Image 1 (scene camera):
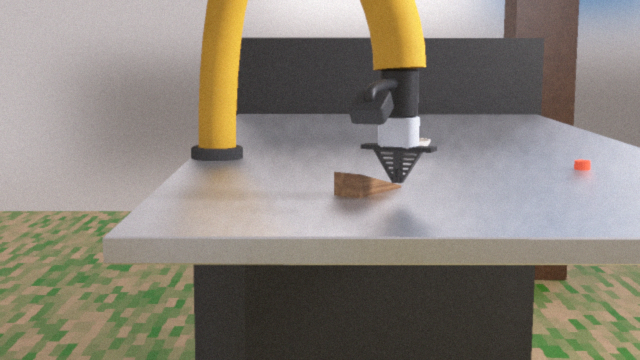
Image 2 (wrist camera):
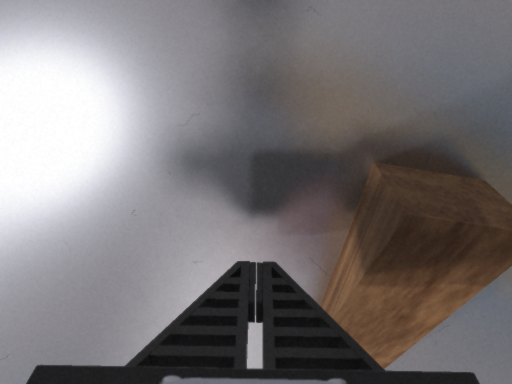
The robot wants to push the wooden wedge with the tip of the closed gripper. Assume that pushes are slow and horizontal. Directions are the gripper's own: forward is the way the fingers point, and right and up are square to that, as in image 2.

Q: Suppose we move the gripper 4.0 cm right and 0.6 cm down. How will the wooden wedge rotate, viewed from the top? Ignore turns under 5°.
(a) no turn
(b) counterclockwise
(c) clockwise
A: a
